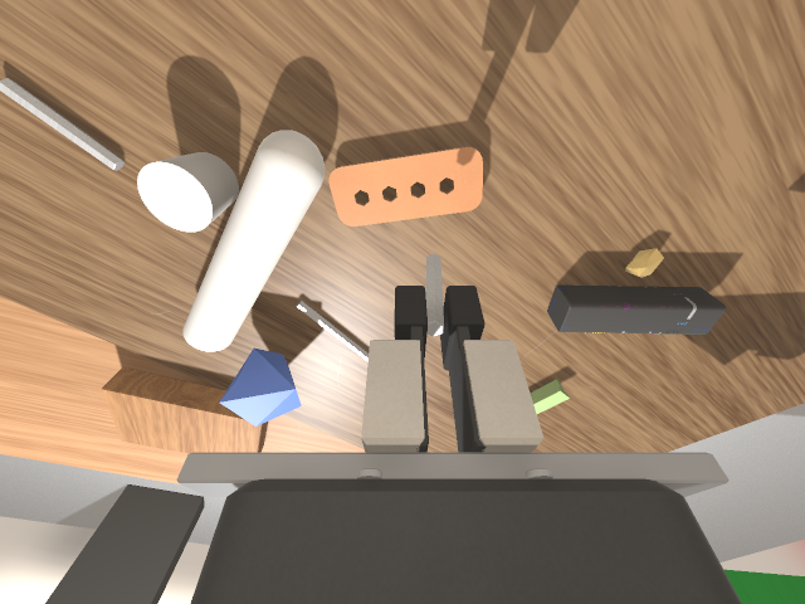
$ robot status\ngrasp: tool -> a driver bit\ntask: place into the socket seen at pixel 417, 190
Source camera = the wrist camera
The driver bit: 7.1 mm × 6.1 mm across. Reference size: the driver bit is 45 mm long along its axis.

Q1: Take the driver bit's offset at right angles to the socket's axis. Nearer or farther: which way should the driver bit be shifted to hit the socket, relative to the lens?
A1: Nearer

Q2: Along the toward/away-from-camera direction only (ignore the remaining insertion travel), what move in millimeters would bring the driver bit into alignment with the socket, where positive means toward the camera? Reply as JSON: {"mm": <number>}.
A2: {"mm": 21.5}

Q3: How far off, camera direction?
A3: 21.5 mm too far from the camera.

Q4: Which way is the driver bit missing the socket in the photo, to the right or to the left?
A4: It's missing it to the right.

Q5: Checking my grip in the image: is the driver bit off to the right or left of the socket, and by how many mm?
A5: Right, 4.3 mm

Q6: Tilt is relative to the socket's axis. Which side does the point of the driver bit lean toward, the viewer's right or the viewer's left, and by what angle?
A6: The viewer's right, 3°

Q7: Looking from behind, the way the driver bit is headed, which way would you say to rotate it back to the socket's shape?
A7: Counterclockwise.

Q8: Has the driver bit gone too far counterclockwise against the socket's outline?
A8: No
